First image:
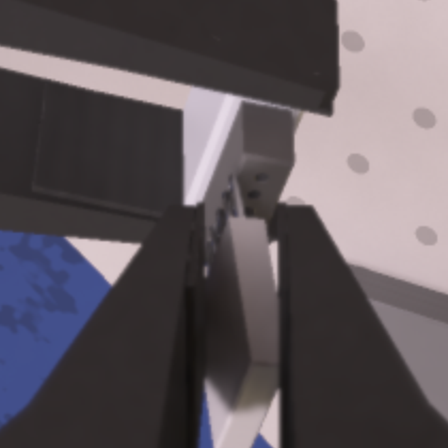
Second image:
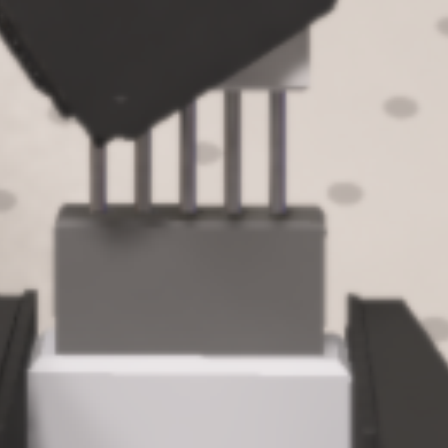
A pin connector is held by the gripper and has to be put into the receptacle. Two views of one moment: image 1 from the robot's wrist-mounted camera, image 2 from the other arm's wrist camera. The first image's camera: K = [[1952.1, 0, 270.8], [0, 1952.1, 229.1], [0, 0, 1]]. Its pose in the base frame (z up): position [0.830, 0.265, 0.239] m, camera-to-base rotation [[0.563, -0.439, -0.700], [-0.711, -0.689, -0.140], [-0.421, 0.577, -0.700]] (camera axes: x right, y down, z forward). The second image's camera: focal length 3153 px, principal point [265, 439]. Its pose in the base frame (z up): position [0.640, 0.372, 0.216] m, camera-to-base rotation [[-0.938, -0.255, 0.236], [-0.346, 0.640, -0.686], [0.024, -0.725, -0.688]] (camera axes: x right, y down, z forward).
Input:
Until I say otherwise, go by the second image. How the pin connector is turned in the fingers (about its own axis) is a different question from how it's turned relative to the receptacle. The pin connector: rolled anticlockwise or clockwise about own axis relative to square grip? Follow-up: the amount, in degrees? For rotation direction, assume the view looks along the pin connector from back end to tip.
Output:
16° clockwise
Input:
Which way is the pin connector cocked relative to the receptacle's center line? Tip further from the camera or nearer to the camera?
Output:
Nearer
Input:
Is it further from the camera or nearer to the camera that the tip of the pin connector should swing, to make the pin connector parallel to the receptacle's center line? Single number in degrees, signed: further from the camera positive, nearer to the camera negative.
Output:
+6
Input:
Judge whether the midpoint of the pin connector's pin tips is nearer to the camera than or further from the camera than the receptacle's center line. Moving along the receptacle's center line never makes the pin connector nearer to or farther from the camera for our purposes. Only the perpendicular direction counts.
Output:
Nearer
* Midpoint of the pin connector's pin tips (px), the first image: [220, 211]
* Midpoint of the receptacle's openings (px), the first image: [247, 212]
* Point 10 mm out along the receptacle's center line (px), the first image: [250, 286]
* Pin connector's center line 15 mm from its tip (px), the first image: [238, 326]
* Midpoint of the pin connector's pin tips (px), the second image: [187, 210]
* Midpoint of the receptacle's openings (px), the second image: [191, 211]
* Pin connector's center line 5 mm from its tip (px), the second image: [187, 122]
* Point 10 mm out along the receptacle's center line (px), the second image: [192, 39]
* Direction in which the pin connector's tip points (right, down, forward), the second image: [0.00, 0.99, 0.17]
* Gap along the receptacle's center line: 1 mm
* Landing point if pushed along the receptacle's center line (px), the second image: [187, 222]
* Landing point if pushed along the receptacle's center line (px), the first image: [220, 206]
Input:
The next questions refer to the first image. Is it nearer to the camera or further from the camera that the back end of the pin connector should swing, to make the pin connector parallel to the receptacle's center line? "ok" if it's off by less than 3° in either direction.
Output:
ok
